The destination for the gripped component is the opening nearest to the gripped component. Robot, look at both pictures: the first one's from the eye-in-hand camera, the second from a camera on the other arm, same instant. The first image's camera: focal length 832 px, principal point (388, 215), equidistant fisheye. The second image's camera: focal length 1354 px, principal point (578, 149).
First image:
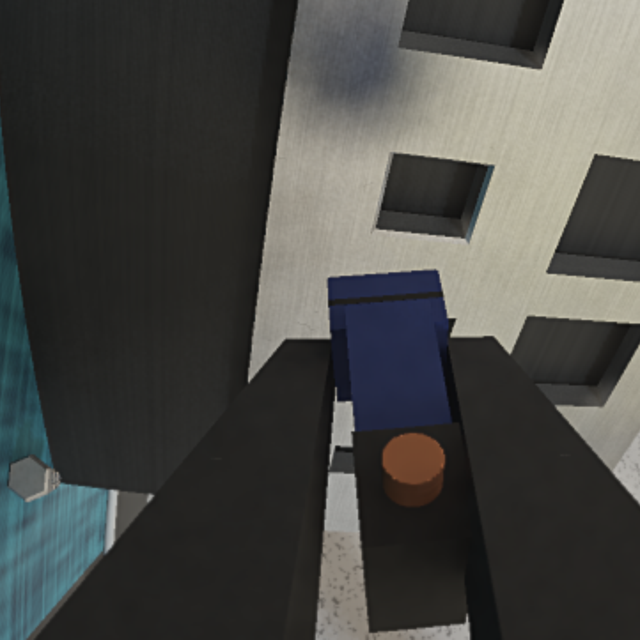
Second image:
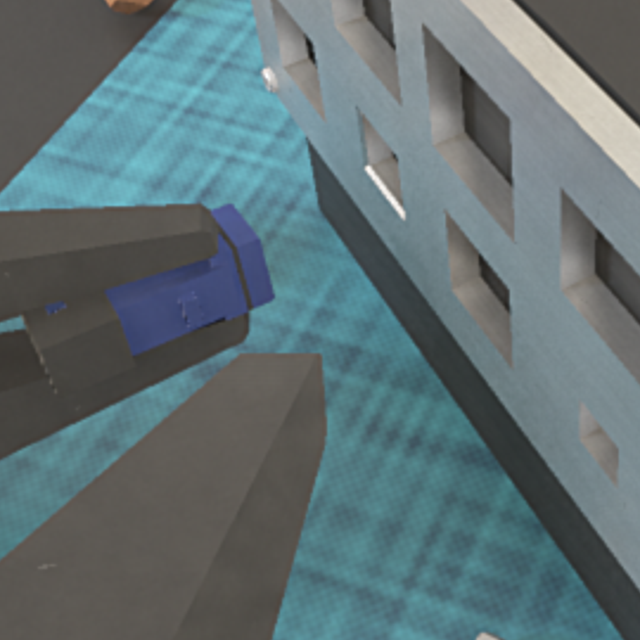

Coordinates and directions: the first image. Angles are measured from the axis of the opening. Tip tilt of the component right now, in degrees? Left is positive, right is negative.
+2°
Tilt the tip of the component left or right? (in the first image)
Right
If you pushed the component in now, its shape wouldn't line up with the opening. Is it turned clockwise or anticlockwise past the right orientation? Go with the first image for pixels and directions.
It's turned anticlockwise past it.
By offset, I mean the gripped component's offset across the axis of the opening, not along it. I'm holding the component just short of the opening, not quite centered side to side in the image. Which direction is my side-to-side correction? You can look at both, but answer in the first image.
Rightward.
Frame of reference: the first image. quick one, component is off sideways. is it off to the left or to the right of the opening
to the left
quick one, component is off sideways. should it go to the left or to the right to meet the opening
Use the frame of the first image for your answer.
to the right
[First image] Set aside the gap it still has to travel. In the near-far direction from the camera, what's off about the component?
It's too near the camera.
